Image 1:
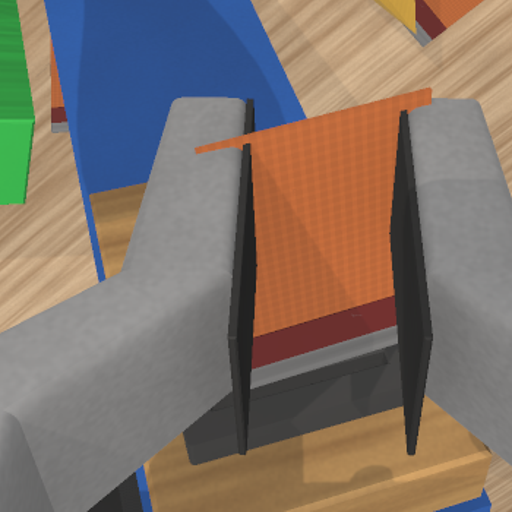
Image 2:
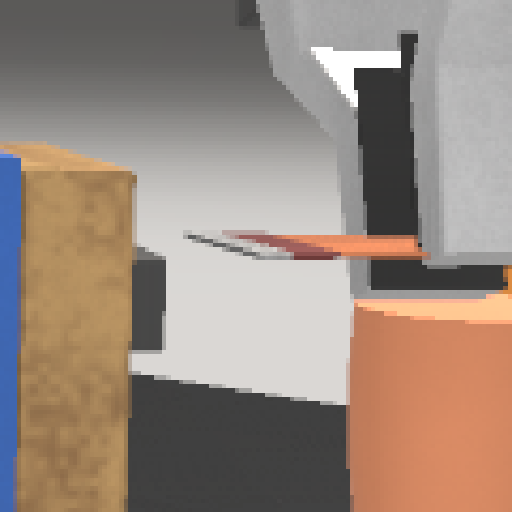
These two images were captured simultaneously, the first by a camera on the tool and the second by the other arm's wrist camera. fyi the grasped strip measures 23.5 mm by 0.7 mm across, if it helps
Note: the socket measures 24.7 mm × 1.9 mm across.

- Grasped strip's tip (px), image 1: x=333, y=360
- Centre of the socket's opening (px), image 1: x=300, y=379
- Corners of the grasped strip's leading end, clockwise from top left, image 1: x=244, y=385, x=418, y=331, x=420, y=336, x=245, y=390
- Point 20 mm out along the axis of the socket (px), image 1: x=303, y=285
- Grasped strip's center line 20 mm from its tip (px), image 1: x=326, y=258
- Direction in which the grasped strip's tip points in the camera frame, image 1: [0.06, 0.73, 0.68]
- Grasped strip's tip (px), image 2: x=221, y=245
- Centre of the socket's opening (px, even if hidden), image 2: x=128, y=286
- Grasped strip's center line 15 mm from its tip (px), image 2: x=339, y=245
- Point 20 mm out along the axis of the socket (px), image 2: x=291, y=285
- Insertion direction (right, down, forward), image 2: [-0.97, 0.01, -0.23]
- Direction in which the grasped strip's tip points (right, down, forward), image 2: [-0.95, 0.01, -0.31]
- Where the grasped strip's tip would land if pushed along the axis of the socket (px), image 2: x=135, y=245
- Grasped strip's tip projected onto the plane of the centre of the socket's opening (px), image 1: x=331, y=406
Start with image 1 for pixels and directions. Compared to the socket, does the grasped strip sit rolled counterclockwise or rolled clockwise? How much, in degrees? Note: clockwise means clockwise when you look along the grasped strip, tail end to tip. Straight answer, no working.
0°
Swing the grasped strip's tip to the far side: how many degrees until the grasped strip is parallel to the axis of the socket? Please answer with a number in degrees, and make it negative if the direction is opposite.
-1
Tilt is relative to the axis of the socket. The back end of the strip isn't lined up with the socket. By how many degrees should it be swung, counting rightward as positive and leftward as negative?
+4°
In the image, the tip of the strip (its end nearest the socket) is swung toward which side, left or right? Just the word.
right
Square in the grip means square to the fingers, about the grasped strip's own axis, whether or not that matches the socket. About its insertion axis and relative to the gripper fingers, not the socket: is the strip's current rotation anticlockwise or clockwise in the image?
anticlockwise
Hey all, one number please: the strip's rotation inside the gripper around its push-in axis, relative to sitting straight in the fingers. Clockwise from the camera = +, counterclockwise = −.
-18°
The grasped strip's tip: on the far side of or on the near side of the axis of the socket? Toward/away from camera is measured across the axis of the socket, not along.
Near side
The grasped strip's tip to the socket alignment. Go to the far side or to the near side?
Far side
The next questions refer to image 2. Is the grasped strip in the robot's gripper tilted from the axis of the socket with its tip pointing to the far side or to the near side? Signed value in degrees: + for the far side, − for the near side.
-5
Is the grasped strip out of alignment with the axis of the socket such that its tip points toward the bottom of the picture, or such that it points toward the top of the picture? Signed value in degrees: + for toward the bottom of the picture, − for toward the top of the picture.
0
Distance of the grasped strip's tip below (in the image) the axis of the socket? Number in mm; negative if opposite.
-4.7
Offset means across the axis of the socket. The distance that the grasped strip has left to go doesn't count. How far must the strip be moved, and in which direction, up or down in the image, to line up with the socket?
4.7 mm down
